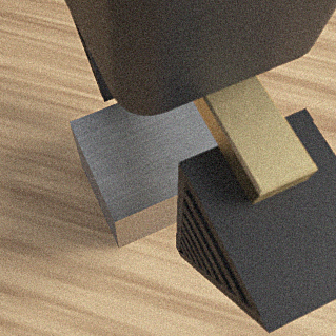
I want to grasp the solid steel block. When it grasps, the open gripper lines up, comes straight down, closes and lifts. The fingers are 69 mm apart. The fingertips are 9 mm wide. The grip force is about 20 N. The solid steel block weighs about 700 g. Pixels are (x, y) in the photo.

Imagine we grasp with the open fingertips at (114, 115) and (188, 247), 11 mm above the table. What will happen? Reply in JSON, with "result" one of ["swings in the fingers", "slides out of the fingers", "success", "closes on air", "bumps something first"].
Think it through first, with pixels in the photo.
Way in: clear.
The fingers overlap it by 34 mm from their tips.
Width at the pads: 42 mm
Once gripped, the pads press on it head-on.
Weight: about 700 g
Center of mass: (148, 168), 1 mm horizontally from the middle of where it's gripped
The pads can hold that.
Answer: {"result": "success"}
